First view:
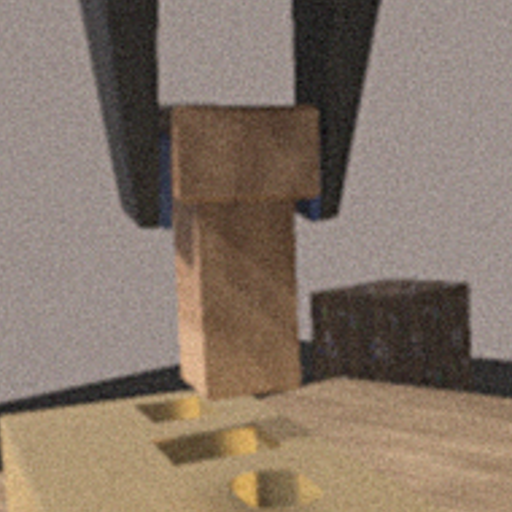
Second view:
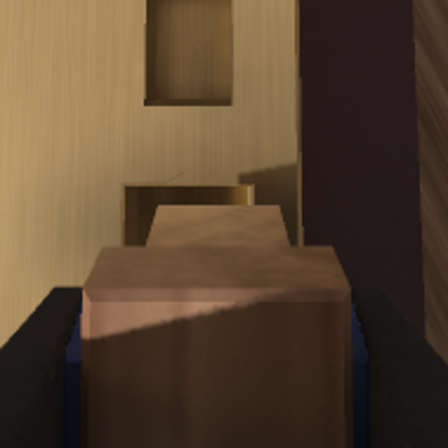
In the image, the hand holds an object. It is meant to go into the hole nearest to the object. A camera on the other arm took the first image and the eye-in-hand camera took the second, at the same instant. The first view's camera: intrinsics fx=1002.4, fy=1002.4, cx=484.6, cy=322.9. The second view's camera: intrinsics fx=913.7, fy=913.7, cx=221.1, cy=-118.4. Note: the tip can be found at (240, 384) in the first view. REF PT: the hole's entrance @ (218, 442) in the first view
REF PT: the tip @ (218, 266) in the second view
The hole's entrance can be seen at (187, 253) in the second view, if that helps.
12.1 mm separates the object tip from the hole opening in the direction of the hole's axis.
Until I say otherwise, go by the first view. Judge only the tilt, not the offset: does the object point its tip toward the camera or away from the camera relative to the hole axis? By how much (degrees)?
away, 4°
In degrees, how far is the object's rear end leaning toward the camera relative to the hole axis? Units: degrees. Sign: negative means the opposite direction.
4
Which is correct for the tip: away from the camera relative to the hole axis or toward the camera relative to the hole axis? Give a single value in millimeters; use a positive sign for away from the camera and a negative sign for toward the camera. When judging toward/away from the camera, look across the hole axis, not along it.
1.9
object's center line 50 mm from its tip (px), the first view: (230, 153)
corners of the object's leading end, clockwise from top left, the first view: (186, 380), (268, 370), (295, 389), (209, 401)
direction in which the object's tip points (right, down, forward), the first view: [-0.01, 0.98, 0.21]
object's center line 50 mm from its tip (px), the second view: (217, 394)
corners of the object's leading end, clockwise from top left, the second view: (163, 208), (273, 208), (274, 324), (162, 324)
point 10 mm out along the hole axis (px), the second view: (184, 266)
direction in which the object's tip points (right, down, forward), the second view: [0.00, 0.13, 0.99]
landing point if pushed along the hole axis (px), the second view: (219, 251)
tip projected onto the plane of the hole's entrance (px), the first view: (243, 438)
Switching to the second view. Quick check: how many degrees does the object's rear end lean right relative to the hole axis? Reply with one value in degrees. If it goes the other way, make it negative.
0
